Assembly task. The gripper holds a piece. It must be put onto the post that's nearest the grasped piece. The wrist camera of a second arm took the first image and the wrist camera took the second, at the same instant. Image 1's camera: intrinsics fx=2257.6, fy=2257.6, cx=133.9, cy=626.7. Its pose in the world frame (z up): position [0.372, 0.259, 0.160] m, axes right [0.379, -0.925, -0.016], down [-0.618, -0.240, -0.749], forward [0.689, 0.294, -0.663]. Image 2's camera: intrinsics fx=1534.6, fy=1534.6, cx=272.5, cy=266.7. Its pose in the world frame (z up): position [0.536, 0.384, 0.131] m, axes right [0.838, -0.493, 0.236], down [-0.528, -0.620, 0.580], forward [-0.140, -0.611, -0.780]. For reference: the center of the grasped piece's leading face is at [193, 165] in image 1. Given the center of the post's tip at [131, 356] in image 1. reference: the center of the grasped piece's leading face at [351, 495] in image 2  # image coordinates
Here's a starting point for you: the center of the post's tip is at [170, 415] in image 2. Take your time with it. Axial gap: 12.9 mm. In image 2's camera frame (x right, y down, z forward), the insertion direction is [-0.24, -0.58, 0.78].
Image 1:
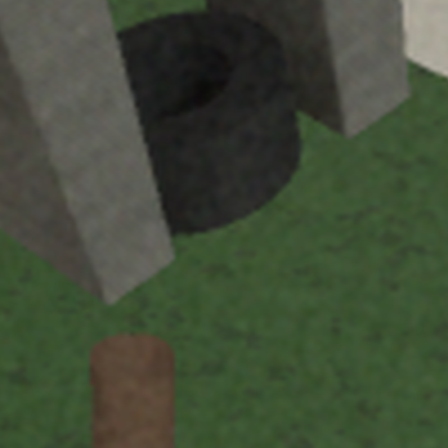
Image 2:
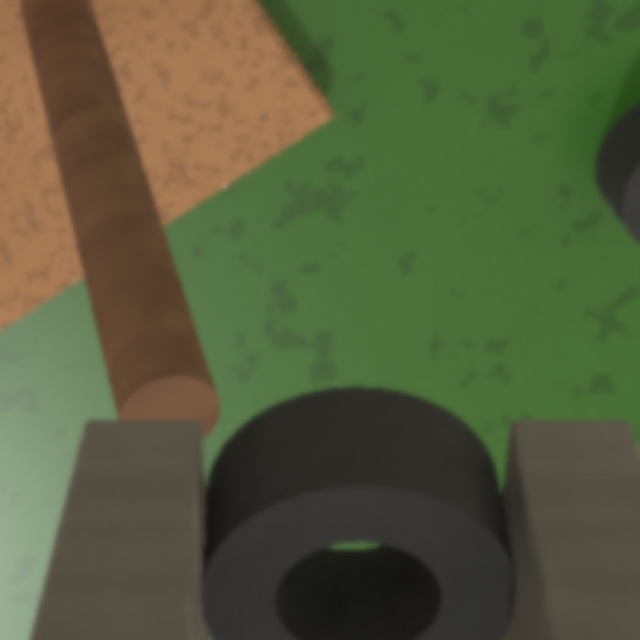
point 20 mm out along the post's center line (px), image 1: [127, 135]
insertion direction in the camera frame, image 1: [0.02, 0.75, 0.66]
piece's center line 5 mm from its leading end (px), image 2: [355, 556]
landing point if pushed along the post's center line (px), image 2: [298, 360]
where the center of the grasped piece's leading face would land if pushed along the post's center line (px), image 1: [193, 302]
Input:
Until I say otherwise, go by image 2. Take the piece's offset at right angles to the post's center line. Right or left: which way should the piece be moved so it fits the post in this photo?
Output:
left
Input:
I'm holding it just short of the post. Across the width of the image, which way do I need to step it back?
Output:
To the left.
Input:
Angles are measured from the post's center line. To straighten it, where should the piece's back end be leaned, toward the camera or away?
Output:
It should be leaned away from the camera.
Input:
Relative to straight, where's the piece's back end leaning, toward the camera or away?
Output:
It's leaning toward the camera.
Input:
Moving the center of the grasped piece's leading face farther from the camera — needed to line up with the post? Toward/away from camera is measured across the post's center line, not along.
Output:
yes
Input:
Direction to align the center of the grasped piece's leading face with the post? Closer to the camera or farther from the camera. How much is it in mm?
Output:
1.0 mm farther
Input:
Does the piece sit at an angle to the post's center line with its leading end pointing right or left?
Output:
right
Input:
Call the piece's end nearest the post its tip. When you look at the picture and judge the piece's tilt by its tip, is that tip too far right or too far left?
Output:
The tip is too far right.
